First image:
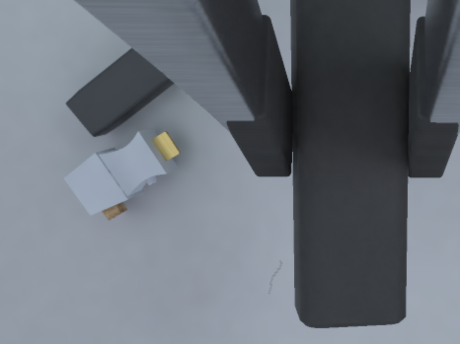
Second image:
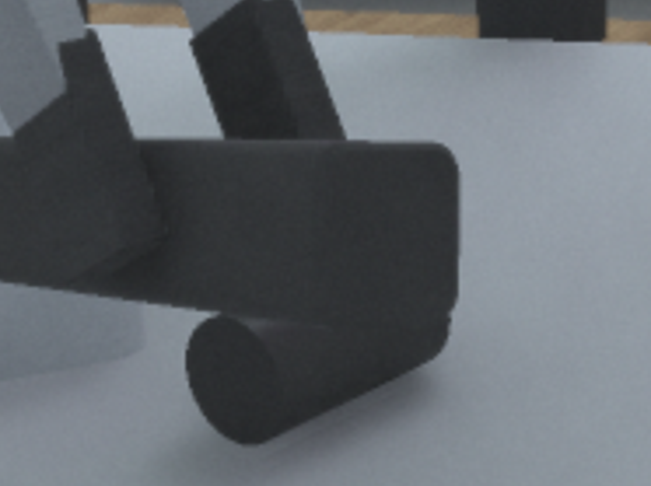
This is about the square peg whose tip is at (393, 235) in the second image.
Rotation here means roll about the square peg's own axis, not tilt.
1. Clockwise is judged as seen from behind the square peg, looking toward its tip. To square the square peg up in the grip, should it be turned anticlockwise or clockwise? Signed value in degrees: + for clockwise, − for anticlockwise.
12

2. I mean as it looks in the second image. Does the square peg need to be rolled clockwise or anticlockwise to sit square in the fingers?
Anticlockwise
